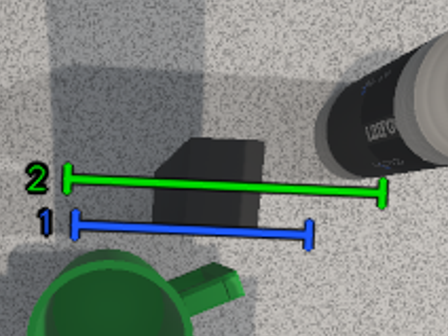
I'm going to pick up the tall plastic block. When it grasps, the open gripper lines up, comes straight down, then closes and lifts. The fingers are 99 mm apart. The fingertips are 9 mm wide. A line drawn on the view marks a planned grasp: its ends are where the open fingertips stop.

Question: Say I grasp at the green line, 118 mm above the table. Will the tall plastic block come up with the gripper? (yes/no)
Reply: no
